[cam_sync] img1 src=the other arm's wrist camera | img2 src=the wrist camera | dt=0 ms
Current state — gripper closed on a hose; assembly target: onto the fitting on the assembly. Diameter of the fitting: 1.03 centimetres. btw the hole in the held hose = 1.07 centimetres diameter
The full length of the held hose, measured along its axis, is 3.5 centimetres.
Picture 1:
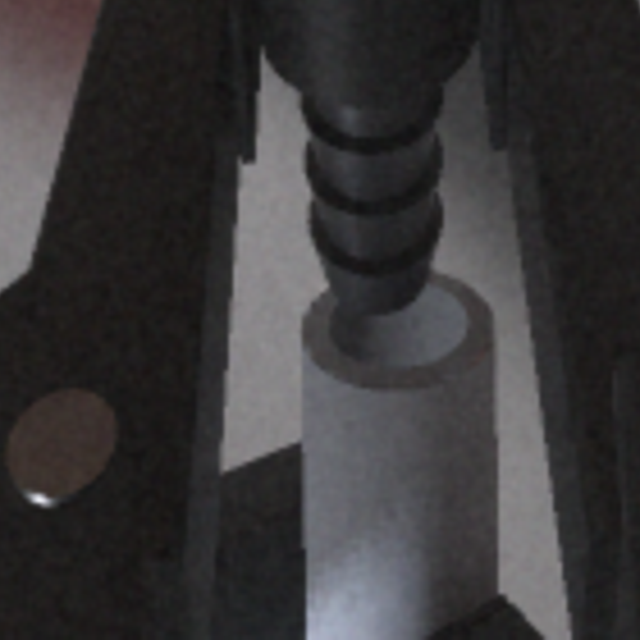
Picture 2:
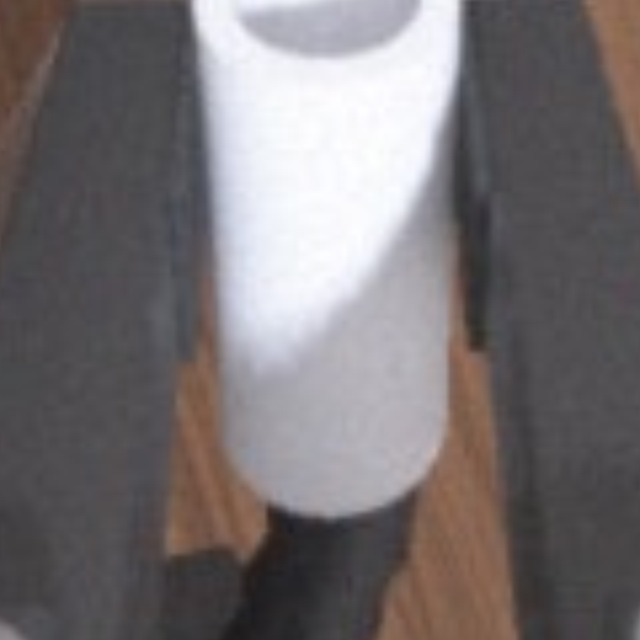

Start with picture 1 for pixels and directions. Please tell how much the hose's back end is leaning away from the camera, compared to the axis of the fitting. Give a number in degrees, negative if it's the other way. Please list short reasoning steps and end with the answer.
Leading end at x=397, y=322
20 mm back along its center line: x=402, y=566
If it were straight, that would be at x=402, y=479
The difference has a component of 96.3 px closer to the camera
At about 13.12 px/mm, that's 96.3 / 13.12 = 7.3 mm
Its back end leans asin(7.3 / 20) = 21° that way, so its leading end points farther from the camera
Answer: -21

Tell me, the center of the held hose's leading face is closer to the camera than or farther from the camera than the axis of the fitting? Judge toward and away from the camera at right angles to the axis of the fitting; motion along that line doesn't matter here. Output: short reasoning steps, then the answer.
Picture 1: leading end at x=397, y=322, fitting at x=377, y=267
Picture 2: leading end at x=334, y=417, fitting at x=364, y=457
Let g be the gap along the axis, d the offset away from picture 1's camera, and s the offset to the right in picture 1
s ≈ 1.4 mm
In picture 1 it looks 3.8 mm out along the axis: 0.6 g - 0.8 d + 0.01 s = 3.8
In picture 2 it looks 1.5 mm out along the axis: 0.79 g + 0.47 d + 0.4 s = 1.5
Solving: g = 2.8 mm, d = -2.7 mm
Answer: Closer

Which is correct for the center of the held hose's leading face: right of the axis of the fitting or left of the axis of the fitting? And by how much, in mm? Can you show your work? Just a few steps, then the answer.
Leading end at x=397, y=322, fitting at x=377, y=267
Gap along the axis ≈ 2.8 mm
Pushed straight on, it lands at x=397, y=298
Its miss has a component of 18.8 px right
Scale that way ≈ 13.12 px/mm
Offset = 18.8 / 13.12 = 1.4 mm
Answer: 1.4 mm right

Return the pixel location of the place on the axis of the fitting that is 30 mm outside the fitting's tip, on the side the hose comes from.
x=385, y=499

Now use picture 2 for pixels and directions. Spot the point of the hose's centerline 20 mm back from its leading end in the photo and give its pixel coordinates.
x=330, y=195

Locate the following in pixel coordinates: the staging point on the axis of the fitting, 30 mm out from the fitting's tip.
x=508, y=72

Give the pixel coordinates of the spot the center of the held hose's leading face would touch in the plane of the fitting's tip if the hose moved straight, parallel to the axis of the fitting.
x=321, y=450

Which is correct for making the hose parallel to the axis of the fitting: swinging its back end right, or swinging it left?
Right

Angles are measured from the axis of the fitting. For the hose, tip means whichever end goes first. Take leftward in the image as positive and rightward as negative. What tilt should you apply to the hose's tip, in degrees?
14°

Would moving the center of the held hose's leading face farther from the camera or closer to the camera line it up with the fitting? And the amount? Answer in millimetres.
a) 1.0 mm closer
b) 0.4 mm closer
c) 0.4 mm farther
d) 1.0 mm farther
d

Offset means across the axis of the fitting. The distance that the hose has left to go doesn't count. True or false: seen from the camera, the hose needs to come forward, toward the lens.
False

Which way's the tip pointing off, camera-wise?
Away from the camera.
